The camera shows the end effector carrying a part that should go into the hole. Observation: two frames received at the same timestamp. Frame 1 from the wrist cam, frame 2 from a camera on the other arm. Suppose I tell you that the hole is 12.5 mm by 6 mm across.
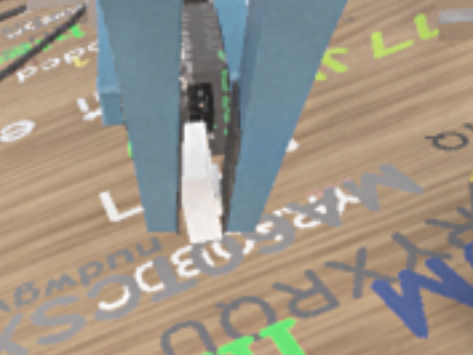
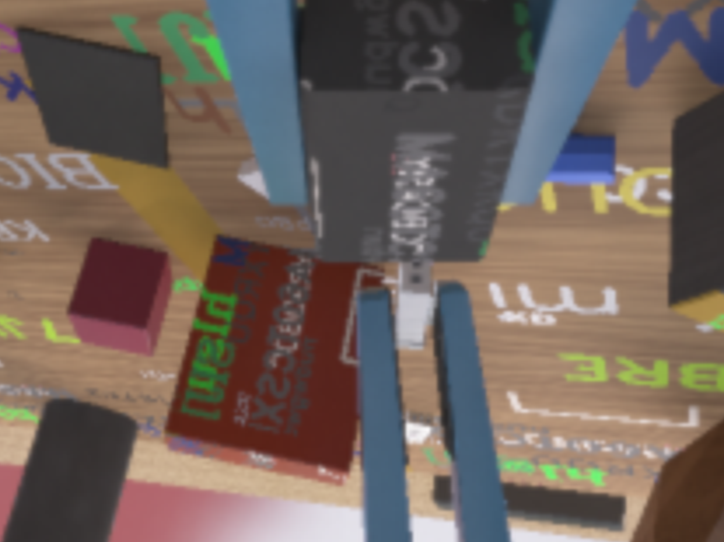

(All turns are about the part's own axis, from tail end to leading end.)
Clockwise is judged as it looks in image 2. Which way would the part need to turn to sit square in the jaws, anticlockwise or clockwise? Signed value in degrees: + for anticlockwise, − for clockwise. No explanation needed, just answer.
11
